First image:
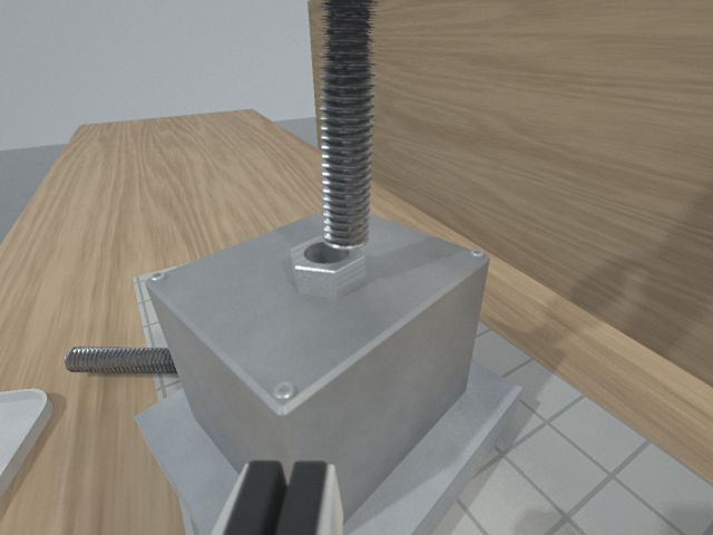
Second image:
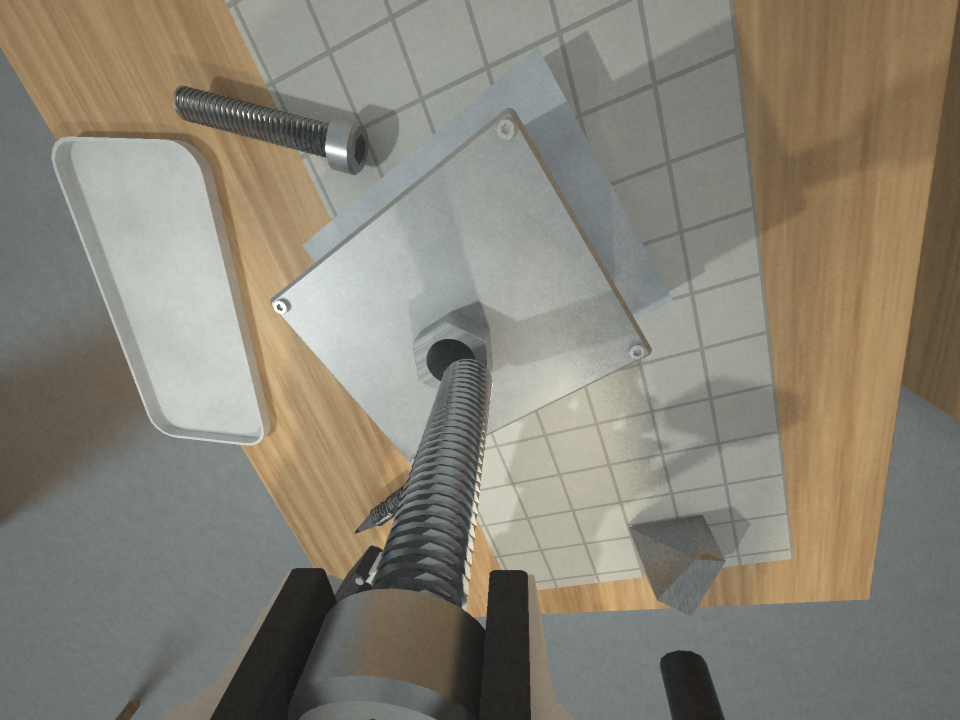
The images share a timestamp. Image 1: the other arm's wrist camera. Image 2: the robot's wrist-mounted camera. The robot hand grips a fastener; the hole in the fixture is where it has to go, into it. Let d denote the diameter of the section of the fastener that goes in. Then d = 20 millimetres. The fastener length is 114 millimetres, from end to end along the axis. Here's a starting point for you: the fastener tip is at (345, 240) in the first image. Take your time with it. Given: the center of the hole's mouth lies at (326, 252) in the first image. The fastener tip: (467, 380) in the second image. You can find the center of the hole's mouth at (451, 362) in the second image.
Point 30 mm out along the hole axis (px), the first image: (322, 186)
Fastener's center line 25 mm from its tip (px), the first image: (346, 183)
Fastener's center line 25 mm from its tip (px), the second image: (459, 415)
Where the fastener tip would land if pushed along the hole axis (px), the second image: (470, 372)
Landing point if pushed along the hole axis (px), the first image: (346, 254)
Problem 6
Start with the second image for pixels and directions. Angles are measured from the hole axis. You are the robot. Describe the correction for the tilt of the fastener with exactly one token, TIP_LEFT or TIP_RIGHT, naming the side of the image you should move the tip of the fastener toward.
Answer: TIP_RIGHT
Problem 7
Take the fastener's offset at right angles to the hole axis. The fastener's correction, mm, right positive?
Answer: -8.9 mm
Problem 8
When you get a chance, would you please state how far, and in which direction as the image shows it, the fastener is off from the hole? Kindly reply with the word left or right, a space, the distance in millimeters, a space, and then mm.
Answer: right 8.9 mm
